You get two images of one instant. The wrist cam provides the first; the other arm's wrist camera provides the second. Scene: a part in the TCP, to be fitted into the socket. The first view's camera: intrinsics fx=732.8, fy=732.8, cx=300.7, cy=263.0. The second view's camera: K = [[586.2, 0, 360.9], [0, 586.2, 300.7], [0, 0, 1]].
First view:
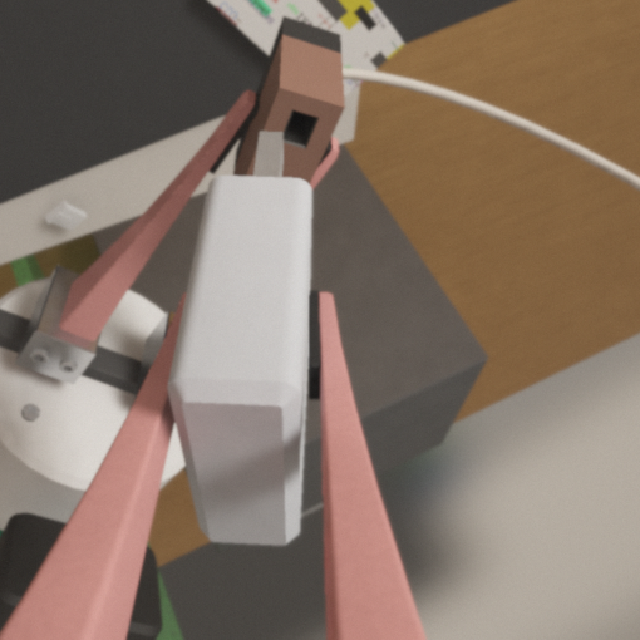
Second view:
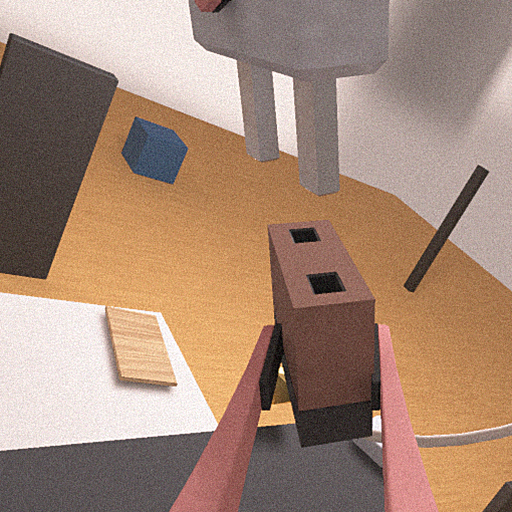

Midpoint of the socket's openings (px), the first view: x=281, y=172
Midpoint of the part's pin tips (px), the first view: x=273, y=192
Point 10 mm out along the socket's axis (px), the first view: x=280, y=204
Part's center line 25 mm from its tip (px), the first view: x=262, y=295
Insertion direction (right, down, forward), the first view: [0.01, -0.71, 0.70]
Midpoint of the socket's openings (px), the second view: x=314, y=256
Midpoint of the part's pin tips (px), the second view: x=289, y=172
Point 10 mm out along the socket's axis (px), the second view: x=312, y=204
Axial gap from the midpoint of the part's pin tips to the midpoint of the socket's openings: 14.2 mm
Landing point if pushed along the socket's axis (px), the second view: x=293, y=246
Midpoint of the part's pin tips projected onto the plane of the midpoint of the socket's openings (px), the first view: x=276, y=146

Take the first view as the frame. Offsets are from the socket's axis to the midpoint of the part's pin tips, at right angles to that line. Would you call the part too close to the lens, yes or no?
Yes

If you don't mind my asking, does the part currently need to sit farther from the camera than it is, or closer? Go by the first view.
farther

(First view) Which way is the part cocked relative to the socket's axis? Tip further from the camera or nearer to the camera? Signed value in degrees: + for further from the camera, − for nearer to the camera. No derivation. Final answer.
-2

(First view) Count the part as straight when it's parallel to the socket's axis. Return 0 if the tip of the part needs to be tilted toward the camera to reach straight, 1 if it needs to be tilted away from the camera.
1

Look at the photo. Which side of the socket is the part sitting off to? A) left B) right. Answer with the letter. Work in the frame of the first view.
A

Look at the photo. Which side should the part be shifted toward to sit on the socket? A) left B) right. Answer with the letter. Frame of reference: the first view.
B

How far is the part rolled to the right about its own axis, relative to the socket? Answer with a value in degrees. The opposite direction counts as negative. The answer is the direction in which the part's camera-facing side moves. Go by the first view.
-19

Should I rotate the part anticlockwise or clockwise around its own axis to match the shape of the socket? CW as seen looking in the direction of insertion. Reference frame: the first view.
Clockwise

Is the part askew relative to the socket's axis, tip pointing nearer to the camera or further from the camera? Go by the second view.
Further

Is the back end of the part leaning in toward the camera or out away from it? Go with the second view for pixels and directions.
toward
